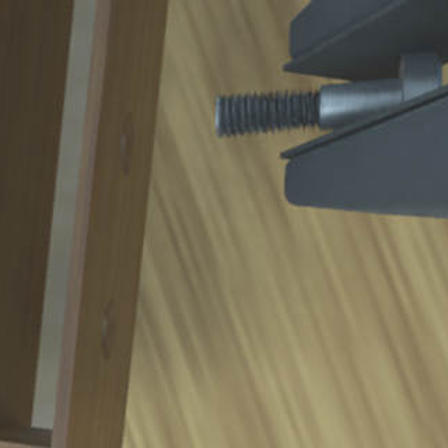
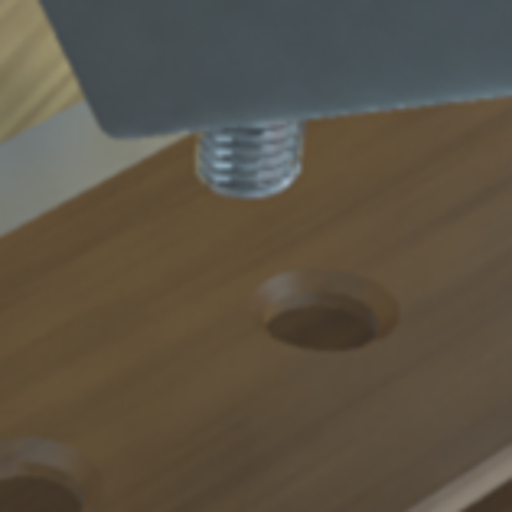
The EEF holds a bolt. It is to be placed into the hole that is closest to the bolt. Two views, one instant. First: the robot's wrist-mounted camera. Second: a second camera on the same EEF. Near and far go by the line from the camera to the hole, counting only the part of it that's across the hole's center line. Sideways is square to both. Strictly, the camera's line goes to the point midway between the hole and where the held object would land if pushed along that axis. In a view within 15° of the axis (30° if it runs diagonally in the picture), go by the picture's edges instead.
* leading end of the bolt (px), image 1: (217, 117)
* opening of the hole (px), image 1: (128, 144)
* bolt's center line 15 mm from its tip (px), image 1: (363, 105)
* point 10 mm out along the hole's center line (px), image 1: (218, 144)
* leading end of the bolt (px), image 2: (246, 170)
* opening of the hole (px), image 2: (323, 308)
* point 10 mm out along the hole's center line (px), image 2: (350, 147)
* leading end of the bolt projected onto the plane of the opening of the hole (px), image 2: (227, 316)
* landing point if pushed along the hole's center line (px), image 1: (135, 117)
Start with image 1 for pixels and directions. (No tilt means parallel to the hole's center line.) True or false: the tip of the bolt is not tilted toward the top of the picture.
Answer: True
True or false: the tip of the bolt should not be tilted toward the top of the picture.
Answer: False
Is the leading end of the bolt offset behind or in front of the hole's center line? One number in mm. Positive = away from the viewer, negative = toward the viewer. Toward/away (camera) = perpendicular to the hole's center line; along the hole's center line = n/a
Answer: 3.8
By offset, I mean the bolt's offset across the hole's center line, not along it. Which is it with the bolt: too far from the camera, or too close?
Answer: Too far from the camera, 3.8 mm.
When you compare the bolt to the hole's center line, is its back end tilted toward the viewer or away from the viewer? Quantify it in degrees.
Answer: toward, 1 deg
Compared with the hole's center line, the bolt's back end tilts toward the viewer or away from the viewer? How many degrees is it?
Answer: toward, 1 deg
